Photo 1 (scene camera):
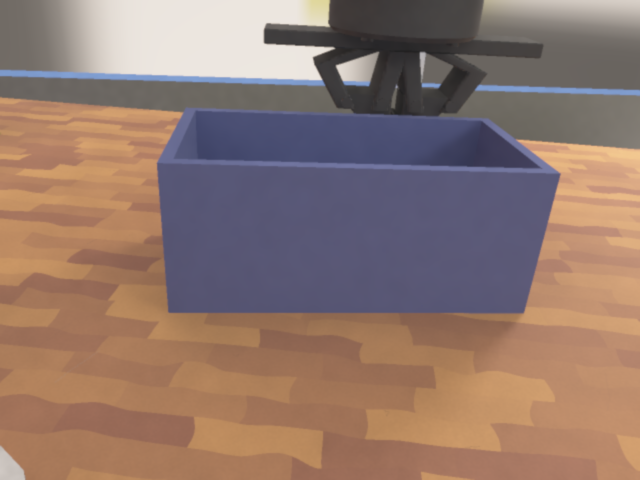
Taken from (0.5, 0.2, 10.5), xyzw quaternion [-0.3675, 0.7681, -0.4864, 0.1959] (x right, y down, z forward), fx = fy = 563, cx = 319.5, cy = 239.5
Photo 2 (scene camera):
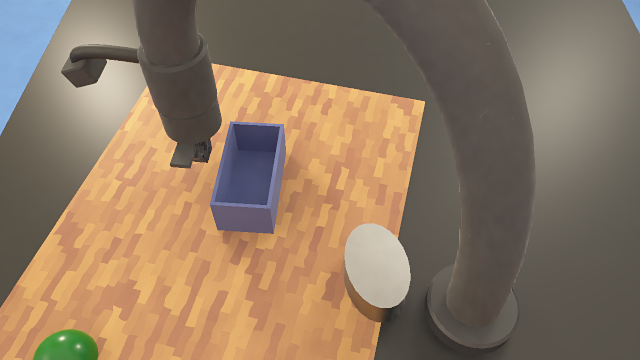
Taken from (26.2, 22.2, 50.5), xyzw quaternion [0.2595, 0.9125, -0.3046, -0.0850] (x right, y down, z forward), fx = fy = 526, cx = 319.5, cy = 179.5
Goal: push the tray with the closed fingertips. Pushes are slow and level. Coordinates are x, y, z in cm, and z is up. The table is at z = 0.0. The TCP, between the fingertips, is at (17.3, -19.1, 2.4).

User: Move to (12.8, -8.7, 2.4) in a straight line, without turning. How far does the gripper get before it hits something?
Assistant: About 2.1 cm
